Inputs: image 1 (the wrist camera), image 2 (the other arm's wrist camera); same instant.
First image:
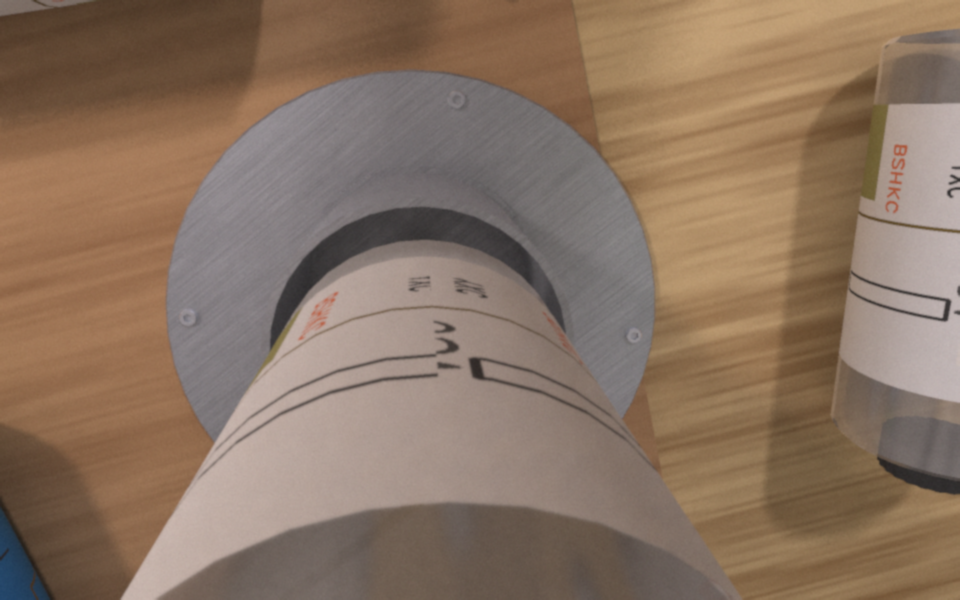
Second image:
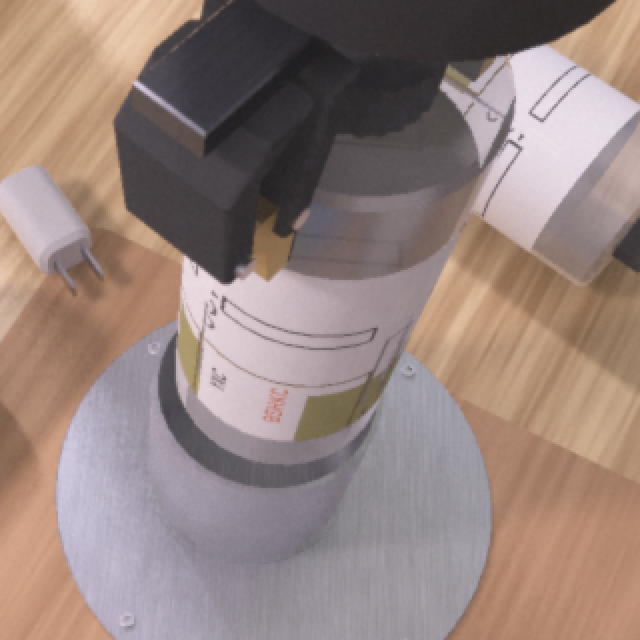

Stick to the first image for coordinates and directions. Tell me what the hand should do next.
It's lined up and straight, so push it straight in.
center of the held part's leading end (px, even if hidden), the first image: [424, 377]
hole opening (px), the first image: [421, 353]
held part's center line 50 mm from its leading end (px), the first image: [427, 501]
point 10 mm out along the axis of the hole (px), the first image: [421, 369]
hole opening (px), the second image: [267, 386]
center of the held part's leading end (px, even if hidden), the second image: [277, 373]
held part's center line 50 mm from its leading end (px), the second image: [301, 284]
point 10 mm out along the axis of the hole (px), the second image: [271, 371]
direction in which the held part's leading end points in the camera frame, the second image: [-0.01, 0.35, 0.94]
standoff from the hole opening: 1.05 cm
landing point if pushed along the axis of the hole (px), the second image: [272, 388]
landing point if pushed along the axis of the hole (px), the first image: [423, 361]
